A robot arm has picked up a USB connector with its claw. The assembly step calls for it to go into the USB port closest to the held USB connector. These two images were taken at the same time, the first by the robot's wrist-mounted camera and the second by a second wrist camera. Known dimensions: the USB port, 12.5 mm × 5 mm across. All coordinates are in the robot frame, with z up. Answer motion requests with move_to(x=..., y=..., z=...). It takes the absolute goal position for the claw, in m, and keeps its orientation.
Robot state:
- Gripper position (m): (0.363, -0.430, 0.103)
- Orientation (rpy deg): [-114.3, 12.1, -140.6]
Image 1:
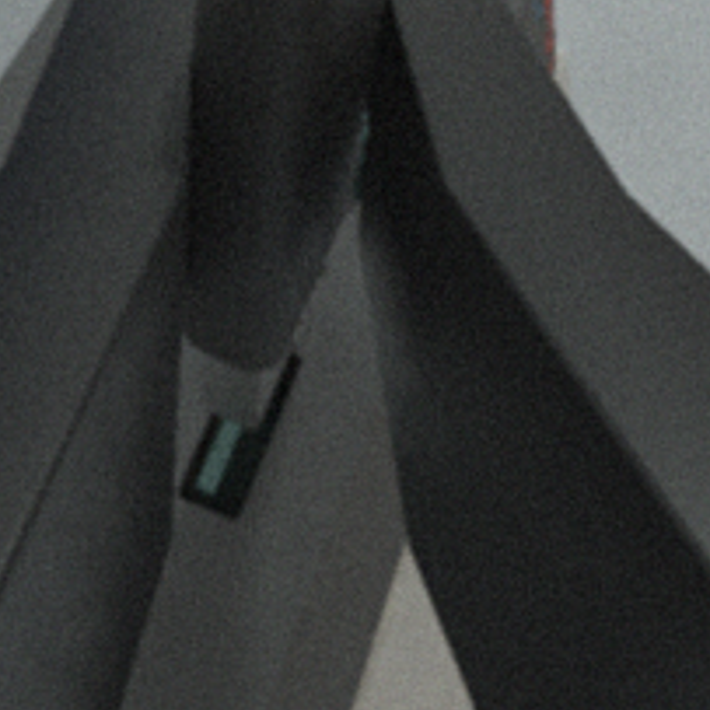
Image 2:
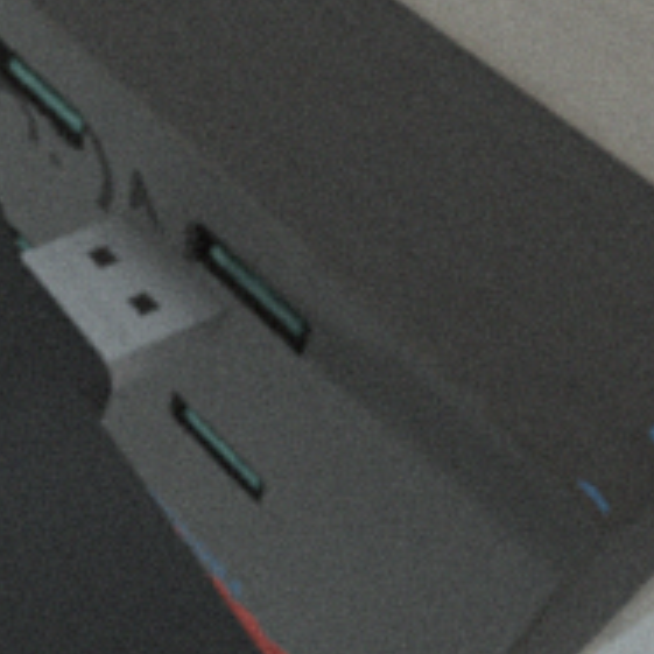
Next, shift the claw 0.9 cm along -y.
move_to(x=0.363, y=-0.439, z=0.103)
